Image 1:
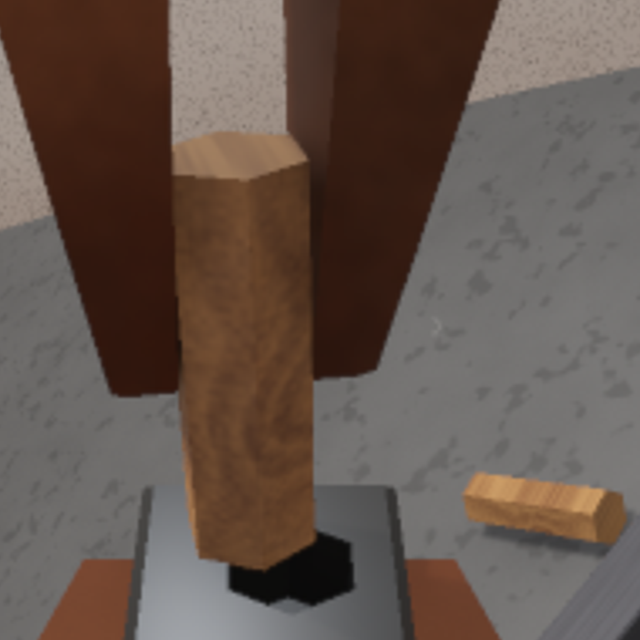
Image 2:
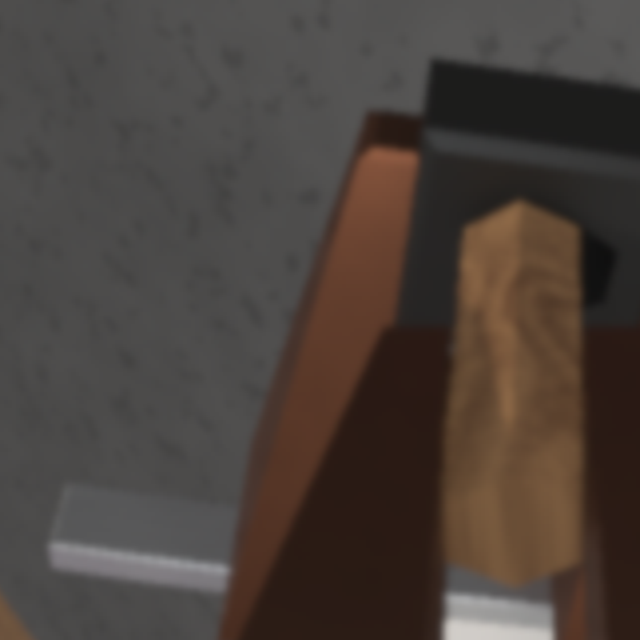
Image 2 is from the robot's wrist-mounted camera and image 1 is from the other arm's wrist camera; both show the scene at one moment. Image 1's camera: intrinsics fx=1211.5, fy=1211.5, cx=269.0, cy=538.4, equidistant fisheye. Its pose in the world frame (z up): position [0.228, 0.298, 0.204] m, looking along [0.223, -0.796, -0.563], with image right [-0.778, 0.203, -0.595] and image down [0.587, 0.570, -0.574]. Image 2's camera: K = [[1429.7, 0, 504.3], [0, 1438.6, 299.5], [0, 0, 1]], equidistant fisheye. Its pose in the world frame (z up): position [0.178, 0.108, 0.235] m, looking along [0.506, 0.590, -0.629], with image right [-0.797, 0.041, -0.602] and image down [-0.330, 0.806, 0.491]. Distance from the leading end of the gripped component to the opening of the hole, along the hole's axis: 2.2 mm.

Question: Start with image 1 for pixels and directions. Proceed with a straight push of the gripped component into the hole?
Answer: No. Swing the gripped component's tail end 3° toward the camera, pivoting on its tip. Twist it 12° clockwise, as seen from its tail end. Move the gripped component 4 mm right and 3 mm toward the camera. Then push it straight in.
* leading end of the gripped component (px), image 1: (250, 529)
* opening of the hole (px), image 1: (290, 565)
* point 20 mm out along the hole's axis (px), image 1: (293, 405)
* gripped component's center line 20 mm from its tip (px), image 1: (242, 362)
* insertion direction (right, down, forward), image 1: [0.00, 0.77, 0.64]
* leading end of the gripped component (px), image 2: (522, 255)
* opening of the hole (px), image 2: (554, 269)
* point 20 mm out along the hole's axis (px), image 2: (558, 396)
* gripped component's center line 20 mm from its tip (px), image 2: (518, 375)
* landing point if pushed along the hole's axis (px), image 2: (522, 242)
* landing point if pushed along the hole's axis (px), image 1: (250, 545)
